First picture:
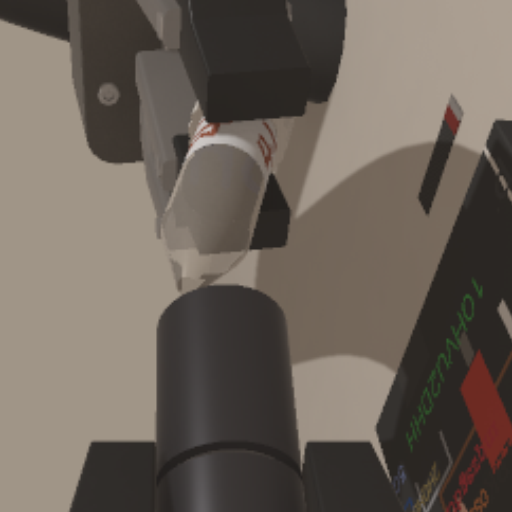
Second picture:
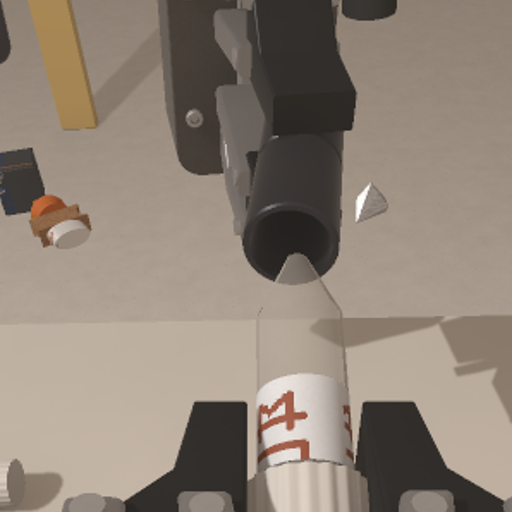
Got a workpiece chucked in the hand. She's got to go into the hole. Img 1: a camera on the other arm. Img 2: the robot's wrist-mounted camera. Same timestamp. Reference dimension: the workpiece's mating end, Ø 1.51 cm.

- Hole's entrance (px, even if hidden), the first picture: (221, 330)
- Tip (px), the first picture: (188, 287)
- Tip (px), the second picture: (297, 260)
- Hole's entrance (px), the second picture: (290, 246)
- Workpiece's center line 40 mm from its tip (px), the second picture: (305, 457)
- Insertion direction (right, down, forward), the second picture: [0.08, -0.76, 0.65]
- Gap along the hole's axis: 0.0107 m
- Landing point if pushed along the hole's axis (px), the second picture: (300, 226)
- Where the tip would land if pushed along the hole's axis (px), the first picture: (189, 338)
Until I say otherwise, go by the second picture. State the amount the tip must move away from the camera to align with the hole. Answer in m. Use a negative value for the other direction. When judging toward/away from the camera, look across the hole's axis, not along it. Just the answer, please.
0.0048
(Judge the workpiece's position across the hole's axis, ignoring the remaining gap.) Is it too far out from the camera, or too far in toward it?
Too far in toward the camera, 4.8 mm.
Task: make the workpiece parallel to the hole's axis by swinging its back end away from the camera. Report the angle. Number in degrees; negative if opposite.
-13
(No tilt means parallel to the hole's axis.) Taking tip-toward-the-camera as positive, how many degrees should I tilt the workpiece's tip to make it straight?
-13 degrees
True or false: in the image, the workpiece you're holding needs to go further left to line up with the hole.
True
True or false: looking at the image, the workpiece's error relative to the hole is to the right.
True
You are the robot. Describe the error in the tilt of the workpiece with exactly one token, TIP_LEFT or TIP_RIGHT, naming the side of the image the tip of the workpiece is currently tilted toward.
TIP_LEFT
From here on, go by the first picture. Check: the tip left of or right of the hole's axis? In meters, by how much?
Left, 0.0048 m
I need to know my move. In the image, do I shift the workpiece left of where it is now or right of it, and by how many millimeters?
Right of it, 4.8 mm
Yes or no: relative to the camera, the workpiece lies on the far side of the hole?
Yes
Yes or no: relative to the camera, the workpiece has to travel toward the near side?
Yes
